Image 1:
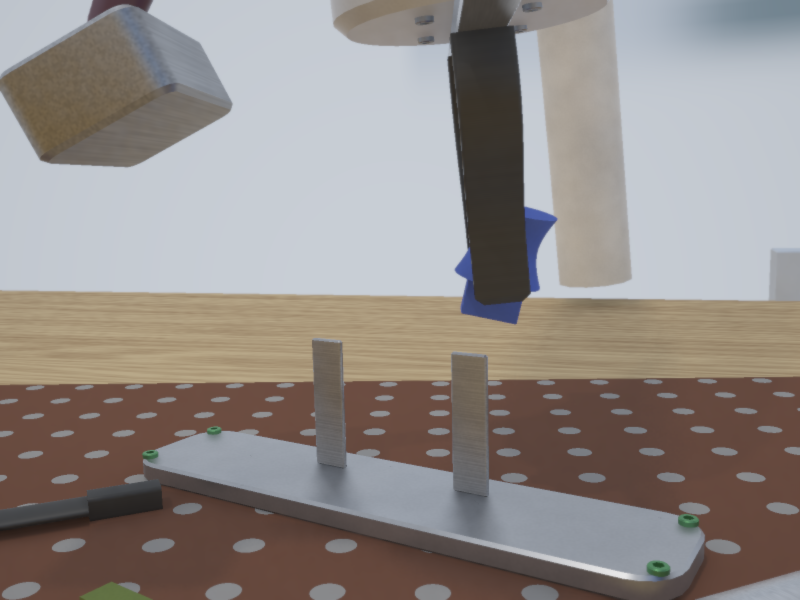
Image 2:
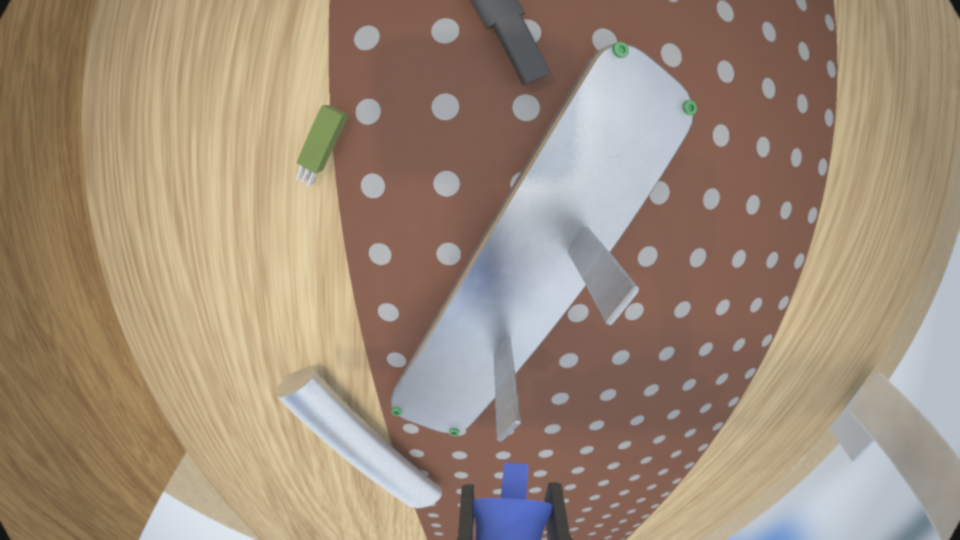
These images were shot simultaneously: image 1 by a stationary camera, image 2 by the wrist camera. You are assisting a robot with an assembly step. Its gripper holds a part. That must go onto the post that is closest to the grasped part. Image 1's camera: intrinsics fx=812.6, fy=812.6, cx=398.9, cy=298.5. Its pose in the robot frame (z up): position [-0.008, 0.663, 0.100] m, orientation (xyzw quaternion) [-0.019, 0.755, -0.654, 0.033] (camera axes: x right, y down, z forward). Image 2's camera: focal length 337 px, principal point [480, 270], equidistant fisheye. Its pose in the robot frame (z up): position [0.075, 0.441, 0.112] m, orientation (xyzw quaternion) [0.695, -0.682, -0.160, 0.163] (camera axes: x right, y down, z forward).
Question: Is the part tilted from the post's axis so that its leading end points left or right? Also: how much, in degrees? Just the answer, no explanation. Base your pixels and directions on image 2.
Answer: 8 degrees right
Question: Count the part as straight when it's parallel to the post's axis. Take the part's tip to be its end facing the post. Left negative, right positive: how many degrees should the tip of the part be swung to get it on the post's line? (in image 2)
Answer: -8°
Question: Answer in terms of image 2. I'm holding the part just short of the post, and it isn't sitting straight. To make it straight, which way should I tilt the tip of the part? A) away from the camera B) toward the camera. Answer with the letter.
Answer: A
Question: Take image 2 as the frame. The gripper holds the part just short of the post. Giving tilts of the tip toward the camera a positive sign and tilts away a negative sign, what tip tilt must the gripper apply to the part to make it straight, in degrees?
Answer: -12°
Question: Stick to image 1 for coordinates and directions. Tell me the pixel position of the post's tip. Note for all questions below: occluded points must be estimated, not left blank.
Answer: [469, 353]
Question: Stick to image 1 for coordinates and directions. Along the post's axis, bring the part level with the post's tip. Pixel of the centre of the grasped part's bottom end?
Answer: [488, 352]
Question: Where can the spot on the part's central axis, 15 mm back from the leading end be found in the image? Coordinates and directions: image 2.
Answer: [510, 518]
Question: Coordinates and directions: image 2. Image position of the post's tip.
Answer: [508, 432]
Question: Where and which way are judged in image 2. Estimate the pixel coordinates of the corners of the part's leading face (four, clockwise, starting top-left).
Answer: [504, 462], [528, 463], [523, 478], [502, 477]
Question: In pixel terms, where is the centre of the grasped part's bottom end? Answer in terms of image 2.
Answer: [514, 470]
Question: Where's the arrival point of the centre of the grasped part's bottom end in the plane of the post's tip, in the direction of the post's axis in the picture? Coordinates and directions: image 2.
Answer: [512, 442]
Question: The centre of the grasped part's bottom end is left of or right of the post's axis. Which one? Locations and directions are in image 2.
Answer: right
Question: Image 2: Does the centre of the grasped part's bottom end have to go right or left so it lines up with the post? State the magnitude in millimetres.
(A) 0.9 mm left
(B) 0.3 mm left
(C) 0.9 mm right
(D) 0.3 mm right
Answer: A
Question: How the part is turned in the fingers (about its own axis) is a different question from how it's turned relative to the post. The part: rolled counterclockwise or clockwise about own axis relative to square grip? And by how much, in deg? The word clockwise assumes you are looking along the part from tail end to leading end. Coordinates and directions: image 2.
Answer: 1 degree counterclockwise
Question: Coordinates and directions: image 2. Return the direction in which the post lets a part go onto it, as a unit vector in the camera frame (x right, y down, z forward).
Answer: [0.00, -0.44, 0.90]
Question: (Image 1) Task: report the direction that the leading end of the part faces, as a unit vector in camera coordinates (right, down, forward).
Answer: [-0.19, 0.94, 0.26]
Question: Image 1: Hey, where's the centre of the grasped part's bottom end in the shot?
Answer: [488, 316]
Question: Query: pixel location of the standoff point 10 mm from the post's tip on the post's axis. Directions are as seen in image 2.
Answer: [510, 459]
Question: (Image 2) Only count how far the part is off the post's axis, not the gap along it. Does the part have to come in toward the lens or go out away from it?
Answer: in
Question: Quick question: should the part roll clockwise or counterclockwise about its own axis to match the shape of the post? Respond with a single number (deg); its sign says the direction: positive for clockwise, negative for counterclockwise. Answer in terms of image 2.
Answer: 30
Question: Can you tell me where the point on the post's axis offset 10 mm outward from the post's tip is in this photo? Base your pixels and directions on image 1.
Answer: [468, 319]
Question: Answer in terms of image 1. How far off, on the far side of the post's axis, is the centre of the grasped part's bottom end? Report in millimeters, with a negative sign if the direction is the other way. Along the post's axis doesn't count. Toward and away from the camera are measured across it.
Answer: 1.7
